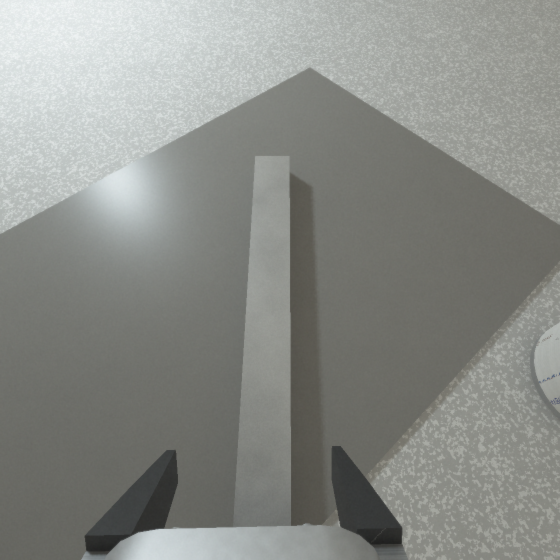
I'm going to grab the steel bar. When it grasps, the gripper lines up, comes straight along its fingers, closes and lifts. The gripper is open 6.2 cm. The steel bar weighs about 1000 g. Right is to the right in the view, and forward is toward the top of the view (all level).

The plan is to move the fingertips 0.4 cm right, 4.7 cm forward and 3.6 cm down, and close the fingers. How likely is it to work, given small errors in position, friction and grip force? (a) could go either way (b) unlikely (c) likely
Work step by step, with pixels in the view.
Open fingertips: [211, 374] and [324, 372]
Their height above the table: 2.8 cm
Way in: clear.
Between the pads: nothing. They close 0.8 cm short of it.
Answer: b

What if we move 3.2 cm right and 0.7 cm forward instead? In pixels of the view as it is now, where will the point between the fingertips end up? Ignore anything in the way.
[333, 444]

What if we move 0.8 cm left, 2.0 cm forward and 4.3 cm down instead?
[245, 427]

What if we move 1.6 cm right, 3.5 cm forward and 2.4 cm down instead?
[291, 391]

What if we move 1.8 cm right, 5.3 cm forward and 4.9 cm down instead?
[292, 369]

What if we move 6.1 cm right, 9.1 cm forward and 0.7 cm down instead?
[373, 278]

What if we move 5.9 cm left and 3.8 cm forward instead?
[127, 371]
